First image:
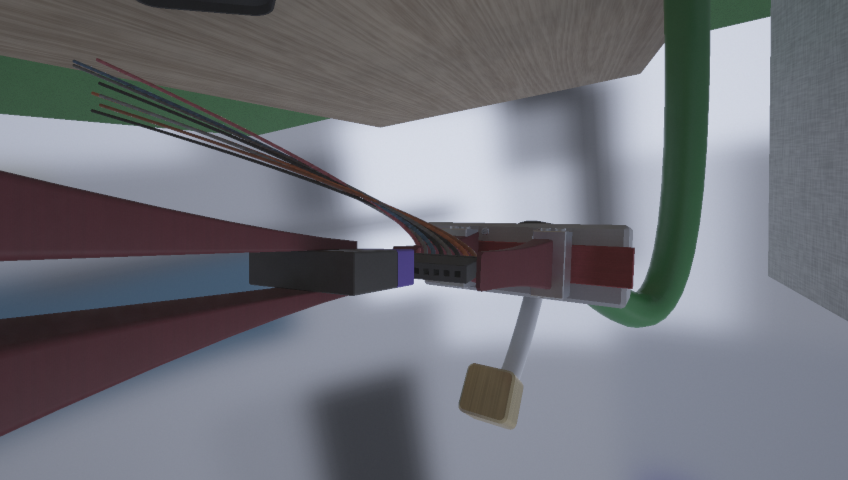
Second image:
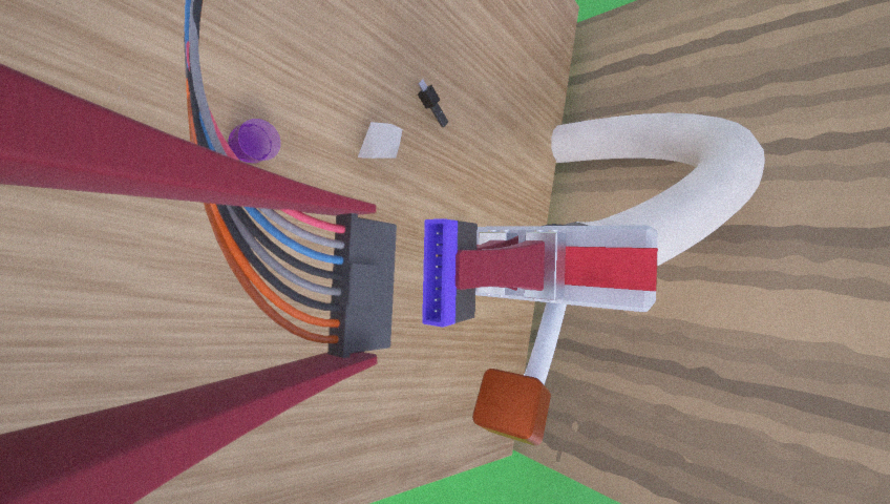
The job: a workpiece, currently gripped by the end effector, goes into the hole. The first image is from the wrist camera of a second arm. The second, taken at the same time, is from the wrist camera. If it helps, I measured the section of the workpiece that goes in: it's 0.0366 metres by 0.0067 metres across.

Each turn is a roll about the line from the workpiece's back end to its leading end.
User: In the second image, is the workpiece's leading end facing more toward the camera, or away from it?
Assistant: Away
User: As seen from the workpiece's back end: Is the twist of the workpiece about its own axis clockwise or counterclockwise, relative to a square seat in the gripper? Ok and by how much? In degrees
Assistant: 0.3 degrees counterclockwise
